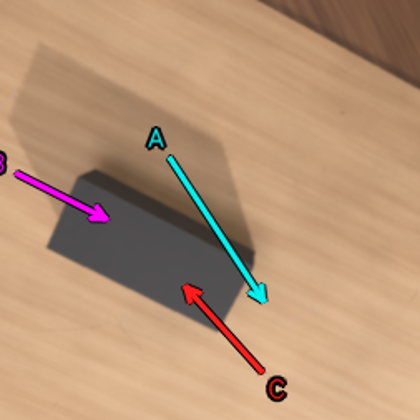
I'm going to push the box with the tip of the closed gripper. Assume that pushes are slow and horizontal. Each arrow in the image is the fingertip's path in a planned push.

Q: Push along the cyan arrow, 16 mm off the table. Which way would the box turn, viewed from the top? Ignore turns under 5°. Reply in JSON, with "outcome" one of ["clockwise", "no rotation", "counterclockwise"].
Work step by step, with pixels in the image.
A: The push goes from (170, 158) to (263, 300).
In the image, it goes mostly down.
The center of mass is at (156, 249).
The push's line passes right of the center of mass.
Pushing down, right of the center of mass, turns it clockwise.
Answer: {"outcome": "clockwise"}
